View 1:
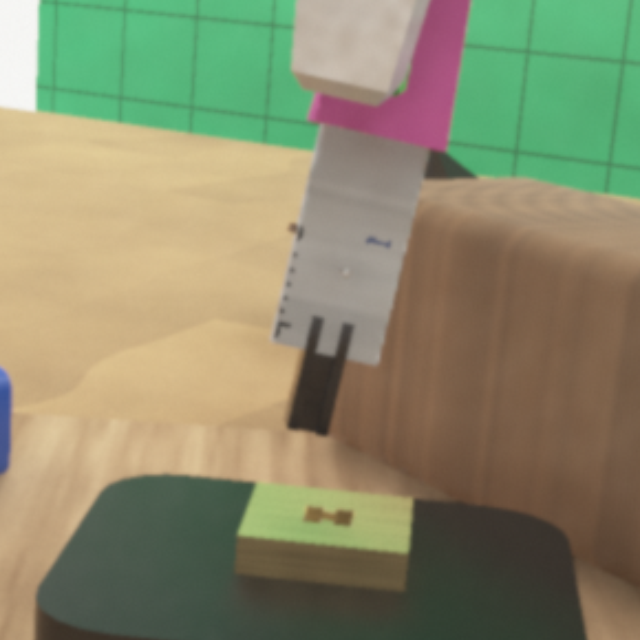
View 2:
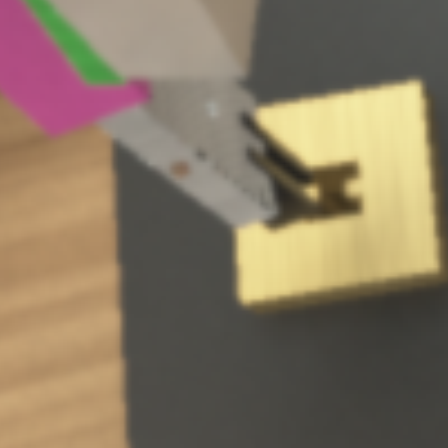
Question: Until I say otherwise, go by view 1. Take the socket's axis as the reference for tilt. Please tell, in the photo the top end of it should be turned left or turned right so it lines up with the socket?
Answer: left
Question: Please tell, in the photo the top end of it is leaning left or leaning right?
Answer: right
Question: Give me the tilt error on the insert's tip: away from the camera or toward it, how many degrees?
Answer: Toward the camera, 7°
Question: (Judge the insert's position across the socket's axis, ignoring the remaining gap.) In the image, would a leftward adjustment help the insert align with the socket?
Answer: No
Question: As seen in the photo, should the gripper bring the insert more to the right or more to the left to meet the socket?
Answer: It should bring it more to the right.
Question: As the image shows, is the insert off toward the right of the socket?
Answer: No
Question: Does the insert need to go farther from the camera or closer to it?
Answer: Closer to the camera, by 1 mm.
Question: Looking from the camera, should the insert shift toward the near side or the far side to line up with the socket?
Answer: Near side
